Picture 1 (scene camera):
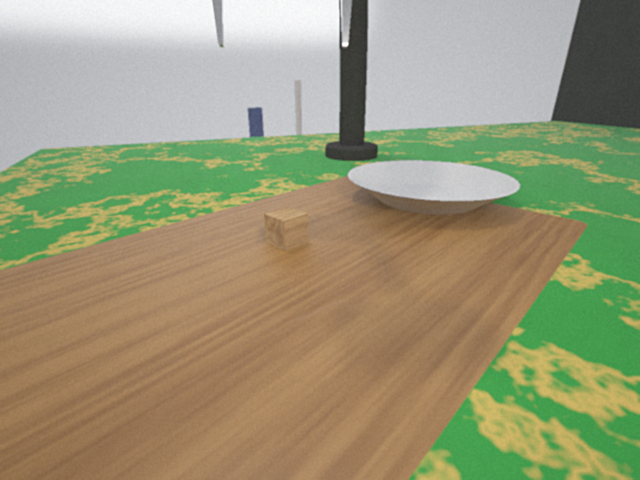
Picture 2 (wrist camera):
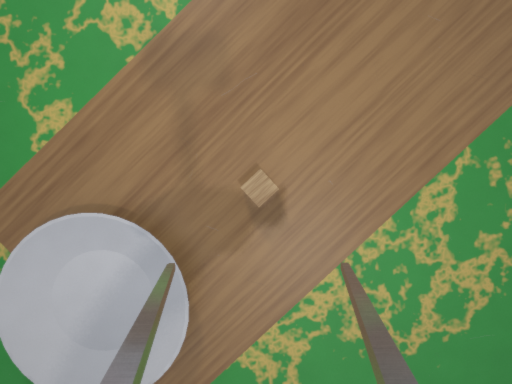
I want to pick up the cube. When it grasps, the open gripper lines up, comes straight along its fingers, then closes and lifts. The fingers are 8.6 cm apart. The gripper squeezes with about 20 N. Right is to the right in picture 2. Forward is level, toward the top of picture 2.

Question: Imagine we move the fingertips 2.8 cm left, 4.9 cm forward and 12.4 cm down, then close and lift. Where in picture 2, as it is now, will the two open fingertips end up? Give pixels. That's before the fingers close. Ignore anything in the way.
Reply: [177, 173] and [274, 172]

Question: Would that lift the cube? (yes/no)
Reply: no
